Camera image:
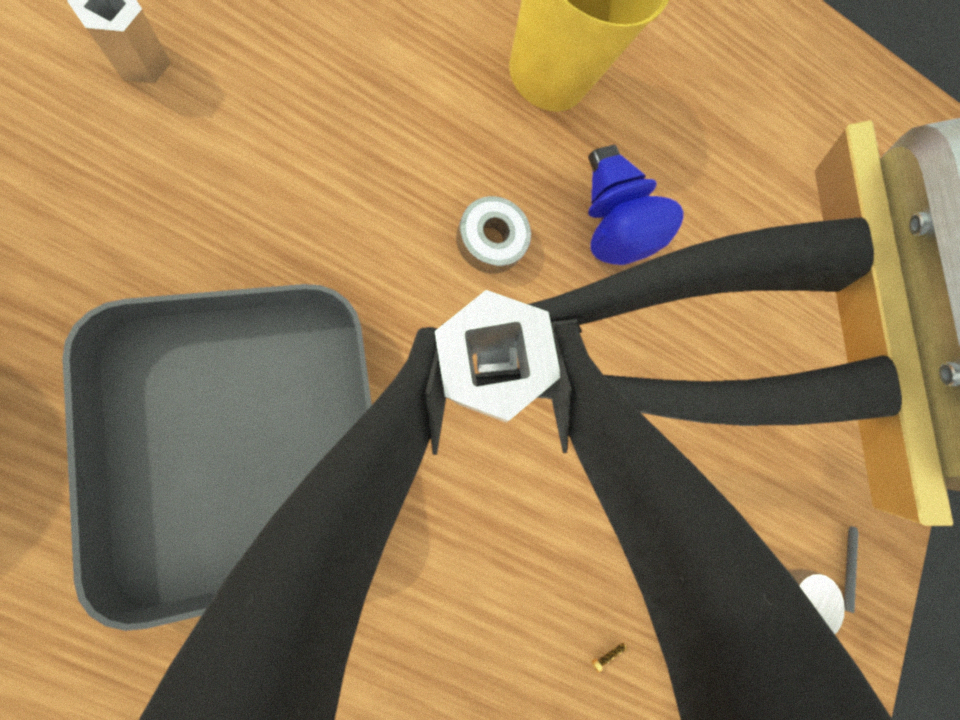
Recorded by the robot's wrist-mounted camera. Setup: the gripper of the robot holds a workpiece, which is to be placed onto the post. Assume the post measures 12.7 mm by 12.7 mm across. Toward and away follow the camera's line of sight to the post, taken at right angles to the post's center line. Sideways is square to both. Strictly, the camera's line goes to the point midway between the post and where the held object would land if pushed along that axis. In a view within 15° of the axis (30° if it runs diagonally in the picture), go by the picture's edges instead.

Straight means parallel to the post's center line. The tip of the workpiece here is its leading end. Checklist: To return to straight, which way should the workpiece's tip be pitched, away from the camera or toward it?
The tip should be pitched 12° toward the camera.

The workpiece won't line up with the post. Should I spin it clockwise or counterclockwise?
Spin it 7° clockwise.

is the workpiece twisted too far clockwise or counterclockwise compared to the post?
counterclockwise

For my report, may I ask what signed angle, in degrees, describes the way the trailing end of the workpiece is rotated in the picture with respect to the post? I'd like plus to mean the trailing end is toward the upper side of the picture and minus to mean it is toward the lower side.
+7°

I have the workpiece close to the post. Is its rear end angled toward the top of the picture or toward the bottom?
Top

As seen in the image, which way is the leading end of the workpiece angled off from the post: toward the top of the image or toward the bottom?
bottom

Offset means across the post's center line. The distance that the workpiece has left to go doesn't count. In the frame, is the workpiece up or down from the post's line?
It's down from the line in the frame.

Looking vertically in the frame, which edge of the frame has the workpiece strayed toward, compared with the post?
The bottom edge

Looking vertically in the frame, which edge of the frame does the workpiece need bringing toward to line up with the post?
The top edge

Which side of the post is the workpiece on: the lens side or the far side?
the lens side
